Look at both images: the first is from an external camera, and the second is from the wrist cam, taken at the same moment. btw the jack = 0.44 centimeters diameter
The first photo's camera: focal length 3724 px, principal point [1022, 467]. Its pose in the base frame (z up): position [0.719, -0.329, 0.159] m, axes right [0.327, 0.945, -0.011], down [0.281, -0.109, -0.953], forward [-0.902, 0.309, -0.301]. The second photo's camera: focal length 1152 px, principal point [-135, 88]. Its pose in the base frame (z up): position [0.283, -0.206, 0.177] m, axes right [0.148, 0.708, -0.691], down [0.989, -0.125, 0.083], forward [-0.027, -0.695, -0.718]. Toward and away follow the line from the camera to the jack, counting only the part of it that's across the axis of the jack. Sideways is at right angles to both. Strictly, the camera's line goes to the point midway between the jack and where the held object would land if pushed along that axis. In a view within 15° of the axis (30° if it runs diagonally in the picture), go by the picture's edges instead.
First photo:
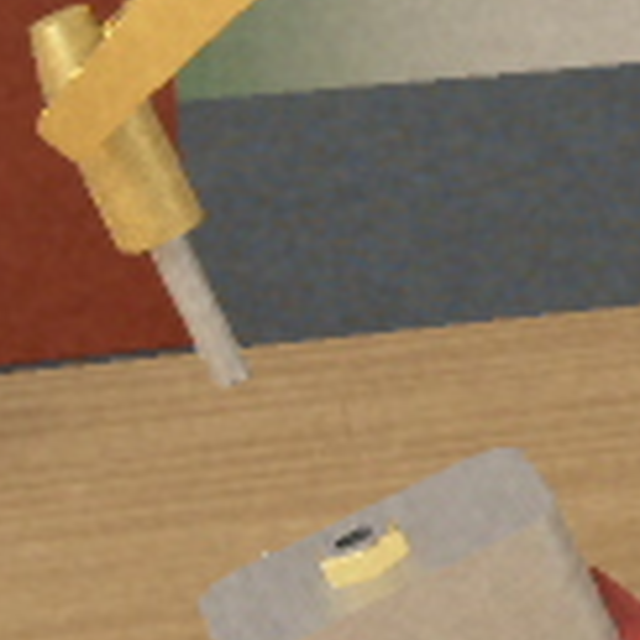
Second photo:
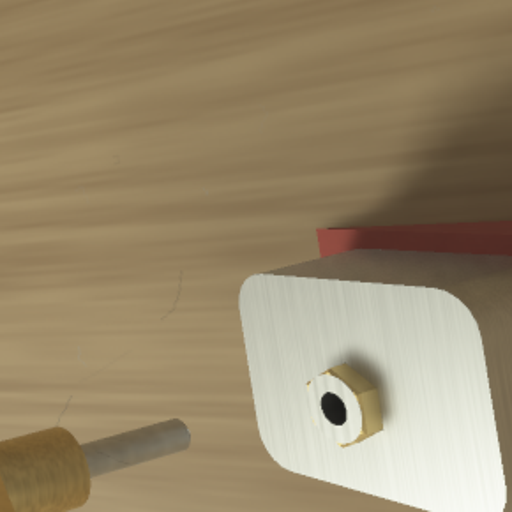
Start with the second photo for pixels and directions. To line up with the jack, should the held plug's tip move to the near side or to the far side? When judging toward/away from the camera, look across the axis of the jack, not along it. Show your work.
The second photo: tip at [183, 433], jack at [334, 408]
The first photo: tip at [233, 380], jack at [354, 538]
Let g be the gap along the axis, d the offset away from the second photo's camera, and s the offset downward in the second photo
s ≈ -2.8 mm
In the second photo it looks 18.1 mm out along the axis: 0.74 g + 0.68 d + 0.01 s = 18.1
In the first photo it looks 21.0 mm out along the axis: 0.94 g - 0.13 d - 0.31 s = 21.0
Solving: g = 21.8 mm, d = 2.9 mm
Answer: near side
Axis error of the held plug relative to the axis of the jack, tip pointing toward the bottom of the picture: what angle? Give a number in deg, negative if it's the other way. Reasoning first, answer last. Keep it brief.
Tip at [183, 433]
20 mm back along its center line: [52, 470]
If it were straight, that would be at [51, 475]
The difference has a component of 4.0 px toward the top of the picture
At about 8.94 px/mm, that's 4.0 / 8.94 = 0.4 mm
Its back end leans asin(0.4 / 20) = 1° that way, so its tip points toward the bottom of the picture
Answer: +1
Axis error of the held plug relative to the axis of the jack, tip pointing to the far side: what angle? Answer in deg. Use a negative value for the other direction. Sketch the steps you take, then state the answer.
If it were straight, the held plug would be seen about 54° from end-on
It's seen about 53° from end-on
Its back end leans 54 - 53 = 1° to the near side, so its tip points to the far side
Answer: +1
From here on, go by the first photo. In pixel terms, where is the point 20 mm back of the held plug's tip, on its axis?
[153, 216]
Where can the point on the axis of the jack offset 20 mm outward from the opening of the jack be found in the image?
[276, 382]
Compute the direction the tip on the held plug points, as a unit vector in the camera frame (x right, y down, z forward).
[0.35, 0.87, 0.36]
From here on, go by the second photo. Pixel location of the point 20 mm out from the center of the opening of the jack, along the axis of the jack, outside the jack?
[217, 447]
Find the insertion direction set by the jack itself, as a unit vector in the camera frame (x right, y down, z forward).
[0.90, -0.12, 0.42]
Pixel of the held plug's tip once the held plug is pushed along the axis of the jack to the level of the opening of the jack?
[309, 393]
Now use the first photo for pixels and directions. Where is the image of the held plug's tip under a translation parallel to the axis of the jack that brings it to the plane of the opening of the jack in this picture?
[319, 549]
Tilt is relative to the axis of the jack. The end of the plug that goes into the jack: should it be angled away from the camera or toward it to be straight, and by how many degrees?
Away from the camera, 2°
